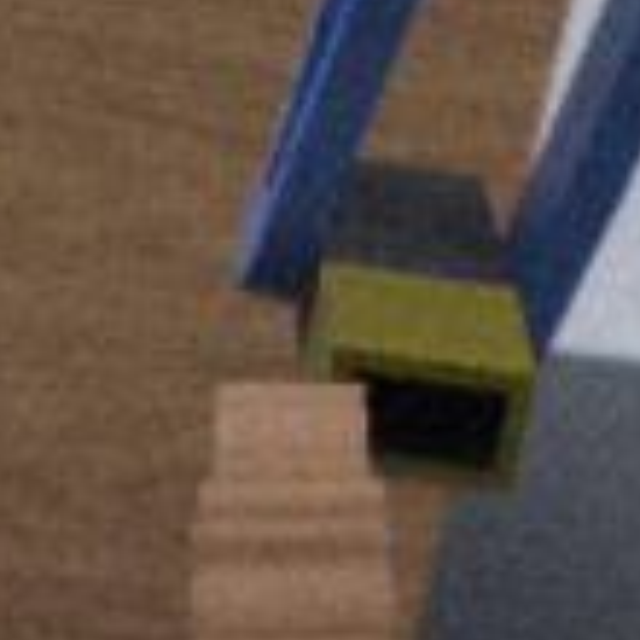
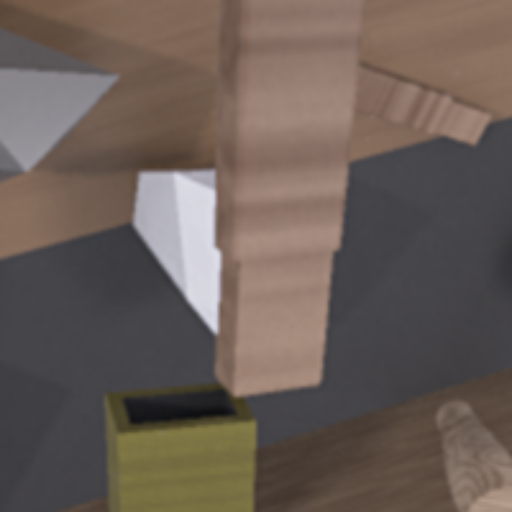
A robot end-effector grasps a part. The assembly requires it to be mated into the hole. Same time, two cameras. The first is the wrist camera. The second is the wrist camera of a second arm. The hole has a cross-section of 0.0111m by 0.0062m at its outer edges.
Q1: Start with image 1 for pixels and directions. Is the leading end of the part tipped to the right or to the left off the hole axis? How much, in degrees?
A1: 2 degrees right
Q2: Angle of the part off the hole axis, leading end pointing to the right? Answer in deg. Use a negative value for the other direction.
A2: 2
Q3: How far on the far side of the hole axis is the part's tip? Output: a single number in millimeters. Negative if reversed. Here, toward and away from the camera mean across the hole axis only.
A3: -3
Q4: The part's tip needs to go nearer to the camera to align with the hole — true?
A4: No
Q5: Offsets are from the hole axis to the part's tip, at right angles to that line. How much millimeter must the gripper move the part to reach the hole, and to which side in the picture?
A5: 9 mm to the right
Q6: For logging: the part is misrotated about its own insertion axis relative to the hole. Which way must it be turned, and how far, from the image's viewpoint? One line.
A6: clockwise 11 degrees
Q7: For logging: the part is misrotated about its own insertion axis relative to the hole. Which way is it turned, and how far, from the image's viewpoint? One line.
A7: counterclockwise 11 degrees
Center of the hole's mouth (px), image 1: (423, 421)
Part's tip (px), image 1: (290, 414)
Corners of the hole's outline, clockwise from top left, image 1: (352, 368), (512, 392), (492, 472), (335, 449)
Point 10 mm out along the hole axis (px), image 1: (435, 486)
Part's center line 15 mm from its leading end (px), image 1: (291, 521)
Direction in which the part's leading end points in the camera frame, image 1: [0.00, -0.54, 0.84]
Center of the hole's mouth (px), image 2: (179, 406)
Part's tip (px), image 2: (267, 381)
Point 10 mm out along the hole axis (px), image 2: (179, 315)
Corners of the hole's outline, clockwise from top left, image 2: (121, 397), (225, 388), (238, 415), (130, 425)
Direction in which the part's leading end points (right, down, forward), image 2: [-0.02, 0.85, 0.53]
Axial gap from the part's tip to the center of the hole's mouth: 2 mm
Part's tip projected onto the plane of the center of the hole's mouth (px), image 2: (266, 398)
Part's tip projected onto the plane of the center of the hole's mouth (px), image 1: (289, 402)
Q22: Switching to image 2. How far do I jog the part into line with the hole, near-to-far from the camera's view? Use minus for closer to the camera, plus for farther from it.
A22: -2 mm
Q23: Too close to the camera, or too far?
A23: Too far.
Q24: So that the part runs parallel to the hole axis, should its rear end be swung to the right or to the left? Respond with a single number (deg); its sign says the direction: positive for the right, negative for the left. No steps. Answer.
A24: -1
